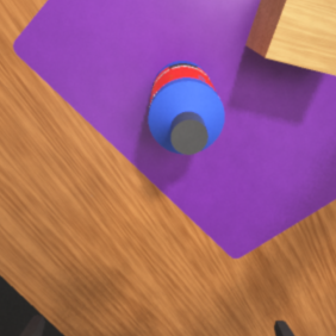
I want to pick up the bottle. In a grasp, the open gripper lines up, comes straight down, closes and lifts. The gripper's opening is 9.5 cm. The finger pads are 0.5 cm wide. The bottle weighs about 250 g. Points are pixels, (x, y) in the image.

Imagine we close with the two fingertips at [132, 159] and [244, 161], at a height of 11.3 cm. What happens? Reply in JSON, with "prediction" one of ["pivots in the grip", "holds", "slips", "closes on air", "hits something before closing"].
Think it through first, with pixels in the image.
Way in: clear.
Between the pads: nothing. They close 1.3 cm to the side of it.
Answer: {"prediction": "closes on air"}
